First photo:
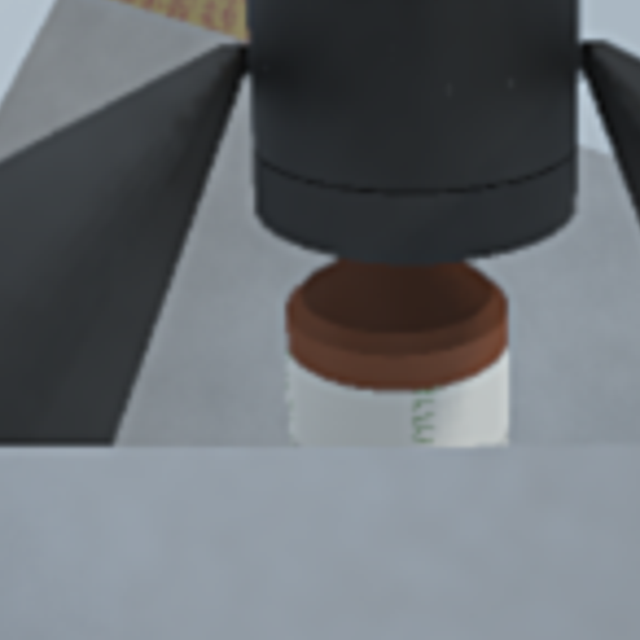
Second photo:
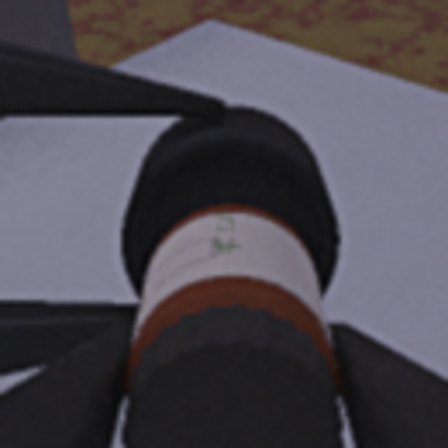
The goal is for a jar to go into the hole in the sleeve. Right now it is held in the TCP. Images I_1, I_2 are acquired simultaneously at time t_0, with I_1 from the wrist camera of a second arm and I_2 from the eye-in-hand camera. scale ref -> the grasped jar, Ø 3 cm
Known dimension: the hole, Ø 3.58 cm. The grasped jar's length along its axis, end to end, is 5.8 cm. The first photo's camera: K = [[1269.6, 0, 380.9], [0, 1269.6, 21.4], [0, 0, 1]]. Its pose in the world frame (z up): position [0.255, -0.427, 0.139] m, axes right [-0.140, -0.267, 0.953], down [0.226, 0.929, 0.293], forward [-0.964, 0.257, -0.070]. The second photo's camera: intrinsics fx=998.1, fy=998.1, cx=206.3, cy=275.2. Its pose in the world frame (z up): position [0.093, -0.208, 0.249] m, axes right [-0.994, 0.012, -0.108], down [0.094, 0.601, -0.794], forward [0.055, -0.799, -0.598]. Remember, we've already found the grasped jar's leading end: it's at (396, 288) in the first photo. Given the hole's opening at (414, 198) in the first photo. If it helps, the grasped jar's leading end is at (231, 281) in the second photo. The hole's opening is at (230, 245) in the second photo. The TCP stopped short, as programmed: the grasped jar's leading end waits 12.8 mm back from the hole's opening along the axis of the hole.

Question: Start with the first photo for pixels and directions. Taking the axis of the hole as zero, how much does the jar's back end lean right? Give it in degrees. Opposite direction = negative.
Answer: 0
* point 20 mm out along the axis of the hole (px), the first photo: (416, 338)
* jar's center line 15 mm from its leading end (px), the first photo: (398, 390)
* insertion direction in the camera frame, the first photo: [-0.02, -0.97, -0.23]
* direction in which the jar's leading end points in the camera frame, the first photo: [-0.02, -0.97, -0.23]
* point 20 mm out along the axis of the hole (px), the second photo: (230, 282)
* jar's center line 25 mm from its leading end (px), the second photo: (231, 338)
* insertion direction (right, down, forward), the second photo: [0.02, -0.35, 0.94]
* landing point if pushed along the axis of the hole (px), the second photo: (230, 258)
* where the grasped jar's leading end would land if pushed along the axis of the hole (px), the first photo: (395, 198)
